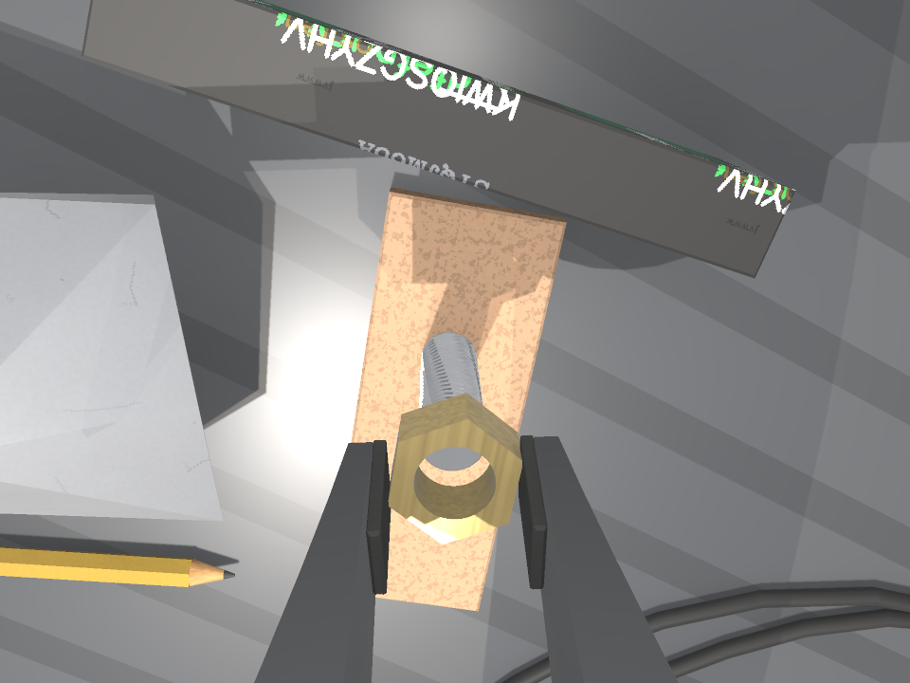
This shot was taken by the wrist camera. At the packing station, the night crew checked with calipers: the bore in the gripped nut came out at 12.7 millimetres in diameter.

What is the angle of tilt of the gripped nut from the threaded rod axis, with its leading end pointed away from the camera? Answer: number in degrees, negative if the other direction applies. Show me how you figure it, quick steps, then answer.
If it were straight, the gripped nut would be seen about 28° from end-on
It's seen about 28° from end-on
Its back end leans 28 - 28 = 0°
=> 0
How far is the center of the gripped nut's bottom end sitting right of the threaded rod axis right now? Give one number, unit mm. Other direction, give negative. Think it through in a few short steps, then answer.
Leading end at (453, 452), threaded rod at (452, 442)
Gap along the axis ≈ 4.2 mm
Pushed straight on, it lands at (453, 440)
Its miss has a component of 0.8 px right
Scale that way ≈ 5.89 px/mm
Offset = 0.8 / 5.89 = 0.1 mm
=> 0.1
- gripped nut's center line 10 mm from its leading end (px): (454, 483)
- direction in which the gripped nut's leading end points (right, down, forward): [-0.02, -0.35, 0.94]
